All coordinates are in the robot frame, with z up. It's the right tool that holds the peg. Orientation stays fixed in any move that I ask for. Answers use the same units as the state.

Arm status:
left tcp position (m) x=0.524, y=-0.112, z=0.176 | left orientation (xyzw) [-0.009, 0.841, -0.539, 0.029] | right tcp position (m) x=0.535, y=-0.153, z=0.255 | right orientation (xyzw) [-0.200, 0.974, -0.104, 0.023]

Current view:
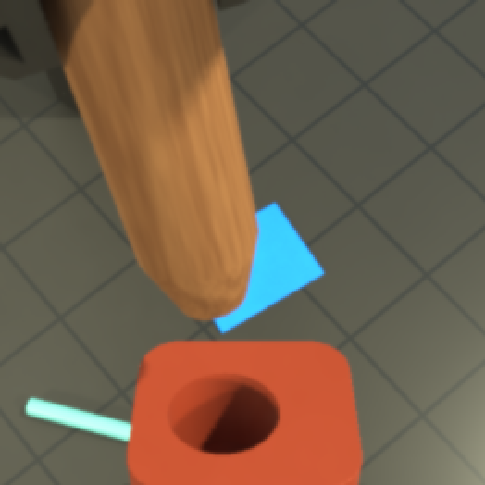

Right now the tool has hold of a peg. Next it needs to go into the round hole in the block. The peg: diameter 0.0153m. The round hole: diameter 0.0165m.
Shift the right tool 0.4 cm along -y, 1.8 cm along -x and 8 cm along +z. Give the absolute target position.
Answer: x=0.517, y=-0.157, z=0.335
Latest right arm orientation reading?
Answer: [-0.200, 0.974, -0.104, 0.023]
